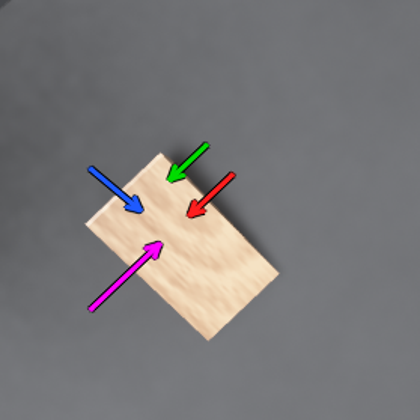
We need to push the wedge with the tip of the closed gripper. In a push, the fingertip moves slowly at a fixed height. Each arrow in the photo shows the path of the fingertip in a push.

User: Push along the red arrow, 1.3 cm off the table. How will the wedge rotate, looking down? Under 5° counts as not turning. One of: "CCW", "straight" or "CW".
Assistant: straight
